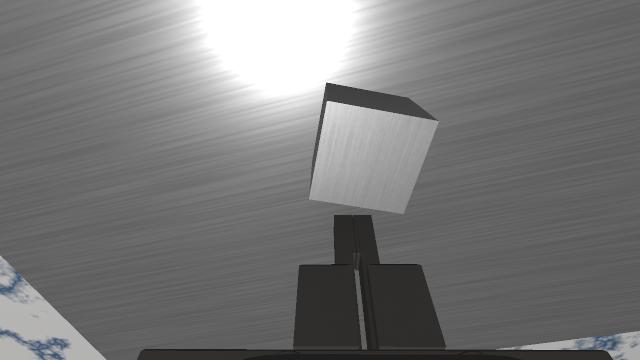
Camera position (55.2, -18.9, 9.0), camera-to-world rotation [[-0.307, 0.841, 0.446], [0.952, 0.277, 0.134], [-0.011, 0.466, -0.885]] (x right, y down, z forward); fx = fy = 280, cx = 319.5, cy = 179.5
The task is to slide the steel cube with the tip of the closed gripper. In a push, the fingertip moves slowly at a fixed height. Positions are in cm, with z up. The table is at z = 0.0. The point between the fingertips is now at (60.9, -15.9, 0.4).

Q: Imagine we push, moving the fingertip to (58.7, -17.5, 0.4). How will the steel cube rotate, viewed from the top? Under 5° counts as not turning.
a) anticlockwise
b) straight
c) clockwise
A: c

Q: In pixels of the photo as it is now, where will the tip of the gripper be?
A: (330, 158)

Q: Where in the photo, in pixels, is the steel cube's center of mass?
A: (362, 144)

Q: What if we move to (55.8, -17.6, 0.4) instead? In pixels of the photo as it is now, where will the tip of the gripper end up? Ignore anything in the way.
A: (359, 67)

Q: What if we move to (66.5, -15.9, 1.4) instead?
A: (308, 334)
